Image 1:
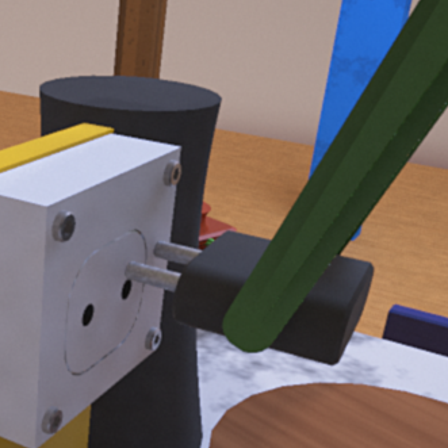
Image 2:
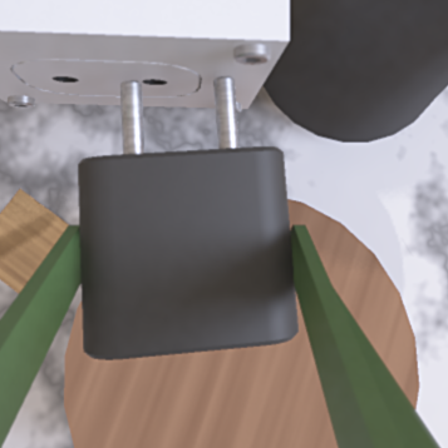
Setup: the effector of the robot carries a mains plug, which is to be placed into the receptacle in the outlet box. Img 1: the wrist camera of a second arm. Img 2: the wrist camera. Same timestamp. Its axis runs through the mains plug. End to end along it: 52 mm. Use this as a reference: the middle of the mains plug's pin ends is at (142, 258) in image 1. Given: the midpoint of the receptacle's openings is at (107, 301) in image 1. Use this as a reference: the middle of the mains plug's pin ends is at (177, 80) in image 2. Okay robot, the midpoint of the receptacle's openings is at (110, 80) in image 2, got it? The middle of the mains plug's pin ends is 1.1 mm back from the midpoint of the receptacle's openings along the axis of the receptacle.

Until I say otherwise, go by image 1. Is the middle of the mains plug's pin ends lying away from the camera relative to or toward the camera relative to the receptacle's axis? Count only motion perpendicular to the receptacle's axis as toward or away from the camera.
Away
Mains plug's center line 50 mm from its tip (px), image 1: (349, 310)
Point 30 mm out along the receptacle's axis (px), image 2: (103, 222)
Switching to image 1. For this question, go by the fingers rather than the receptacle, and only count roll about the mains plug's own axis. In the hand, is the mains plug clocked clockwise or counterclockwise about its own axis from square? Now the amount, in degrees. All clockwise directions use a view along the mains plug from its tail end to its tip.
Clockwise, 6°
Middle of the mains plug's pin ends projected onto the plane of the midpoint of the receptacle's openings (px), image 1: (138, 257)
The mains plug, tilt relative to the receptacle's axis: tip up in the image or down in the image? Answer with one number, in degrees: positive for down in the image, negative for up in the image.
1
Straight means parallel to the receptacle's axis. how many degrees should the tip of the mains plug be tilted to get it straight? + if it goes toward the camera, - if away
-5°
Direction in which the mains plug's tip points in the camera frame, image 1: [-0.88, -0.26, 0.40]
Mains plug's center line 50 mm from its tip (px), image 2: (192, 334)
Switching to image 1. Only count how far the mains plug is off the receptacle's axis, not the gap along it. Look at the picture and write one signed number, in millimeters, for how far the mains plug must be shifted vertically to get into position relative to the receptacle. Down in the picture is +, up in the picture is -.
+12.3 mm
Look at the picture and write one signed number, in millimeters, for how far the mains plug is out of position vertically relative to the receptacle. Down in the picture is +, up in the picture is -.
-12.3 mm
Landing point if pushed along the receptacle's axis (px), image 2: (177, 74)
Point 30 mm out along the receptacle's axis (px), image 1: (226, 336)
